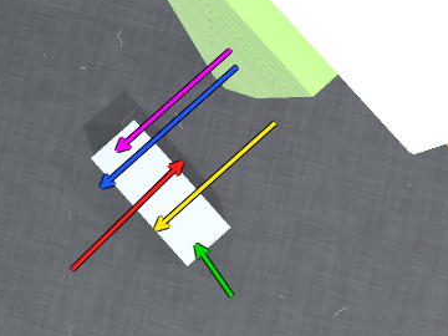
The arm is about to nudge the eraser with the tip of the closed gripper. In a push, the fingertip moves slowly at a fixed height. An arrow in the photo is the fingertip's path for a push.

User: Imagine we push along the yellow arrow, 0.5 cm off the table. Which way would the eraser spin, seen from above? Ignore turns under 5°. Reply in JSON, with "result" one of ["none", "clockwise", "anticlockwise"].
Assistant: {"result": "clockwise"}
